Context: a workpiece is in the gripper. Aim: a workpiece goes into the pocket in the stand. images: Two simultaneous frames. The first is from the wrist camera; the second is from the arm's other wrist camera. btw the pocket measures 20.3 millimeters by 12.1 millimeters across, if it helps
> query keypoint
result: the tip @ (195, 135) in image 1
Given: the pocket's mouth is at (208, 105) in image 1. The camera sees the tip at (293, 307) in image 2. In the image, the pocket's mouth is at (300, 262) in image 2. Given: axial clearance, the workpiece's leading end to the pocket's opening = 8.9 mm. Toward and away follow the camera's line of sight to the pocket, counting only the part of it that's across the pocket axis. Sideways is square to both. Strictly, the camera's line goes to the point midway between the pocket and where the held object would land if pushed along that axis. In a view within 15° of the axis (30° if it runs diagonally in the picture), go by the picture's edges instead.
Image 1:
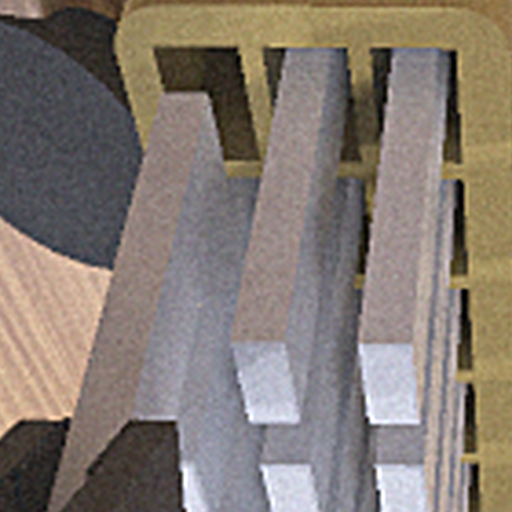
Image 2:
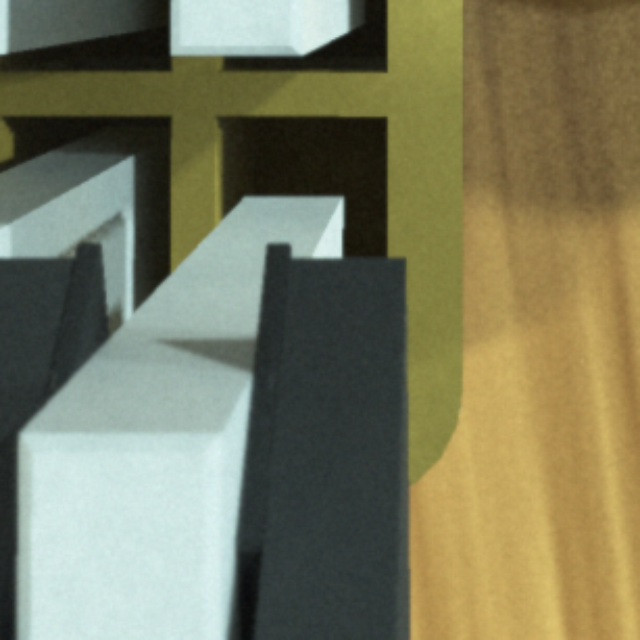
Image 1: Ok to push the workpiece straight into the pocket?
Yes. It's lined up and straight, so slide it straight in.
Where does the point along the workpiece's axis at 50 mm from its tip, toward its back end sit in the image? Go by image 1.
(129, 409)
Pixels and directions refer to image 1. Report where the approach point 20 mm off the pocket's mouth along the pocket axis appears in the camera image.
(186, 199)
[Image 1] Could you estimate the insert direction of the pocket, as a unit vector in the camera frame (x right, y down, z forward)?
[0.01, -0.80, 0.59]
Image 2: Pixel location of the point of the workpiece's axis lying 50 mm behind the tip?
(226, 447)
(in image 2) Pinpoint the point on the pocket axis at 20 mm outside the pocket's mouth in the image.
(281, 299)
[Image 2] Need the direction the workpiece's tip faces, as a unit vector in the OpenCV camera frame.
[0.01, 0.05, 1.00]
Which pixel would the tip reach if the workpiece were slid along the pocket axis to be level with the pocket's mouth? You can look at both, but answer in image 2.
(302, 290)
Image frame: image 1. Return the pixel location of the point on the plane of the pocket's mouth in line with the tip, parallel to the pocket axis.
(205, 94)
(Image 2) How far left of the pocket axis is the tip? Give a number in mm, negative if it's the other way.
-0.1
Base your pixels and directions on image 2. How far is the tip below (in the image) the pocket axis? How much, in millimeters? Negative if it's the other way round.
2.0
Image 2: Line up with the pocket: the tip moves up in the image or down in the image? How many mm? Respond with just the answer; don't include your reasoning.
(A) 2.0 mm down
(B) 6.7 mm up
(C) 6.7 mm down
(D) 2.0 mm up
D
